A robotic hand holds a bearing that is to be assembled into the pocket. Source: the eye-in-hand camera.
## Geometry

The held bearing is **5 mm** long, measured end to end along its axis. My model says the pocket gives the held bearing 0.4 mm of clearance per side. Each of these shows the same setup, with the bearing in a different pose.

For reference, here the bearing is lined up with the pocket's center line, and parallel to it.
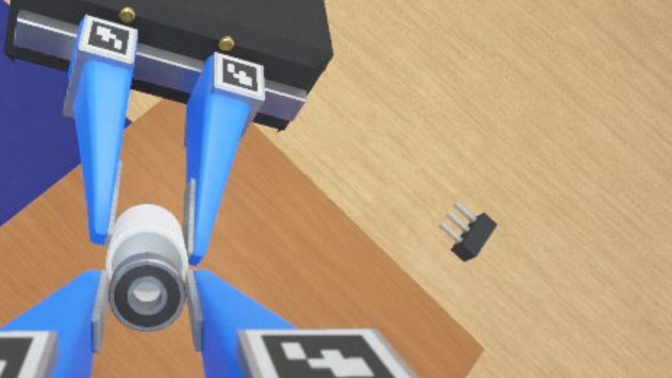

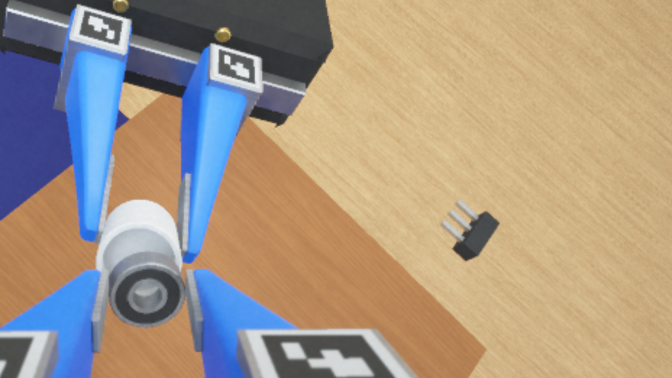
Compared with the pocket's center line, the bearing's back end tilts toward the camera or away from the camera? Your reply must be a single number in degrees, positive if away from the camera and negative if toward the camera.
12

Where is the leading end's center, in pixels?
(145, 284)

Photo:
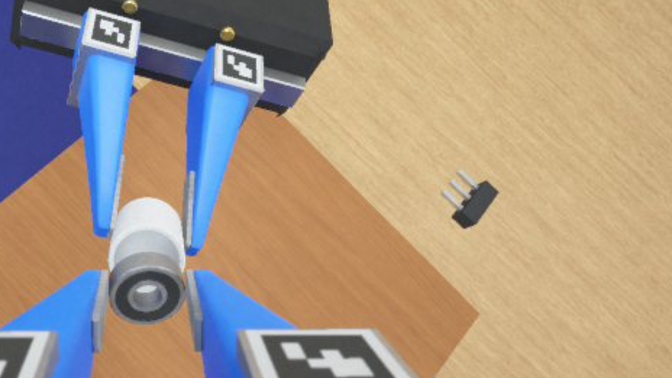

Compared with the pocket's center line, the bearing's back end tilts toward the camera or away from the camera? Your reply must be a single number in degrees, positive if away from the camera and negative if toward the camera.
14

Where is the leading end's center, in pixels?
(145, 281)

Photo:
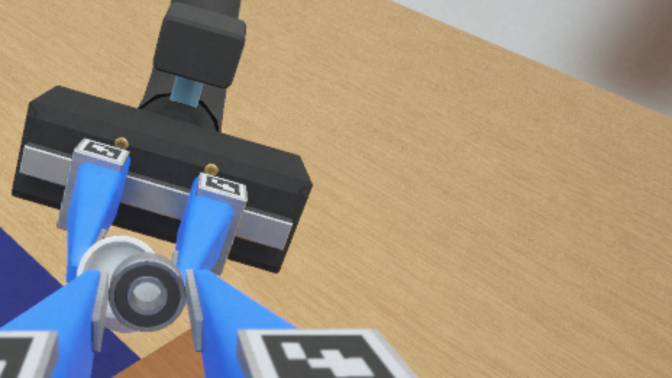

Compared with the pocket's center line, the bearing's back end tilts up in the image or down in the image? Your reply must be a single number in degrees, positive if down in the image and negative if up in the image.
32

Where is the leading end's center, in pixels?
(147, 288)

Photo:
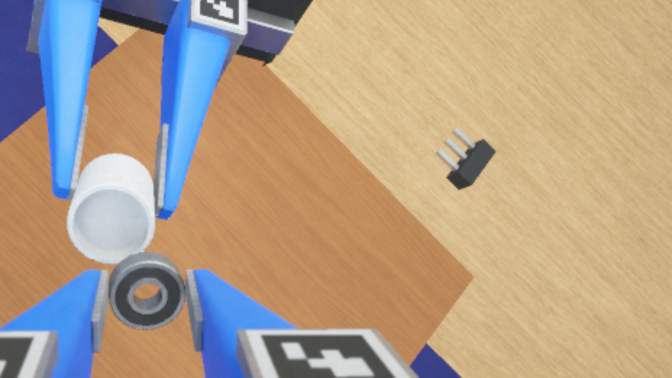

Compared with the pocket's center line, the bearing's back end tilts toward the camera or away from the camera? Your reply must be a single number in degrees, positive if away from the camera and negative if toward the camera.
-2

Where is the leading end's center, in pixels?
(145, 285)

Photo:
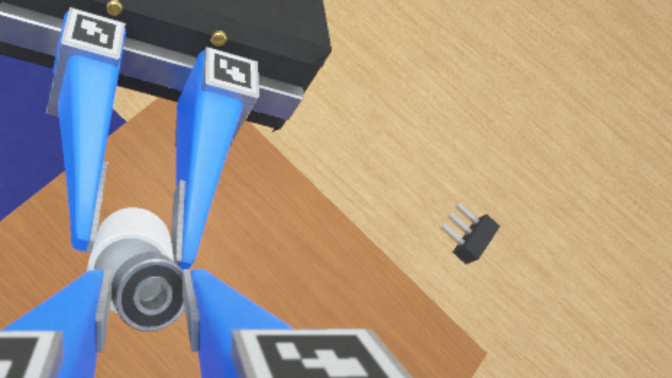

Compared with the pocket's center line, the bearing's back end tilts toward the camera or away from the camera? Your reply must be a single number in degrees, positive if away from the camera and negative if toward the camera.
1

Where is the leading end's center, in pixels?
(147, 287)

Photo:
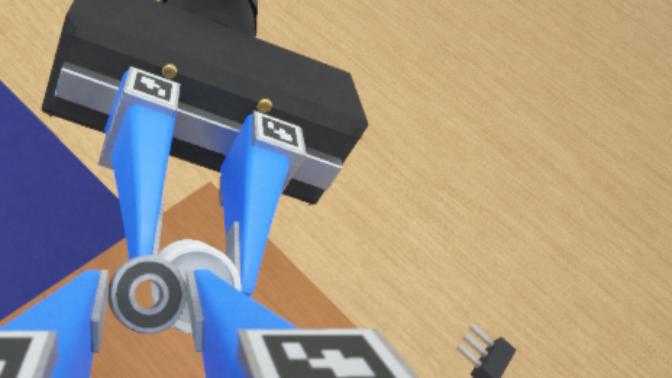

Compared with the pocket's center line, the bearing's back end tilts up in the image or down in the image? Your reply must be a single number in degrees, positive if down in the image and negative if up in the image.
-7

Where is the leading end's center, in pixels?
(145, 294)

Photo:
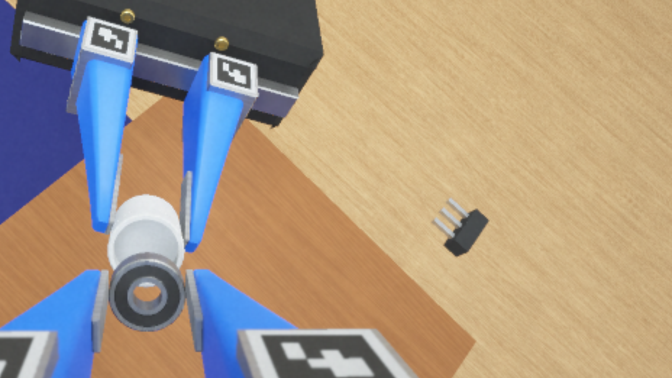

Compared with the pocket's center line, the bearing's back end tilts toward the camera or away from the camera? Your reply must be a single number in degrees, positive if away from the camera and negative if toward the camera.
0

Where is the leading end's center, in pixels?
(147, 288)
